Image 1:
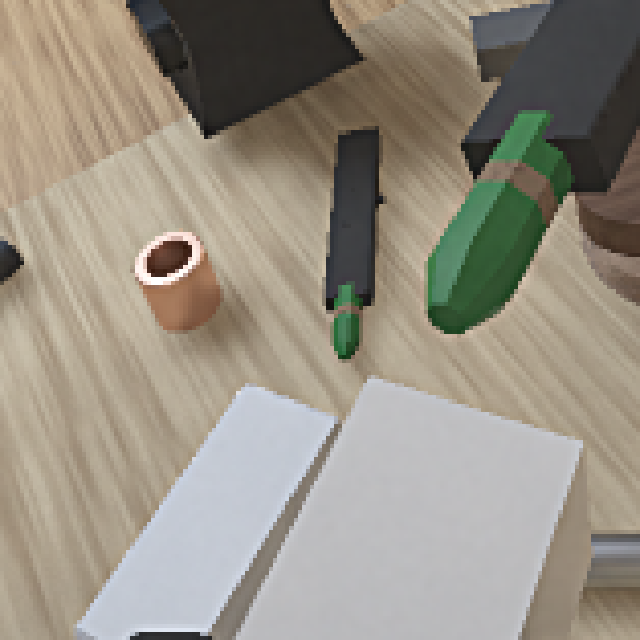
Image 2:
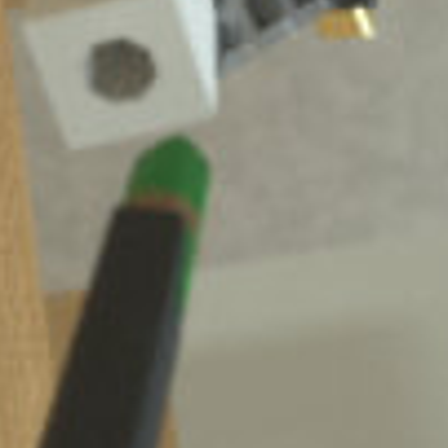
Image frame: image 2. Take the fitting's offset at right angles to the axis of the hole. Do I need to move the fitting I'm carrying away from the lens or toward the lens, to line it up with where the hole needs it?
I need to move it toward the lens.
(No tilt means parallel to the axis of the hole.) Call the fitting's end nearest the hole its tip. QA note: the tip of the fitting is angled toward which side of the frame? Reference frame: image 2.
Right
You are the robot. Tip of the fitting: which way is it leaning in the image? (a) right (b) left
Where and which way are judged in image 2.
a
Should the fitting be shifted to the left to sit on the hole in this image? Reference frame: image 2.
Yes
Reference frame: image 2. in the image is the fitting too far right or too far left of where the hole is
too far right
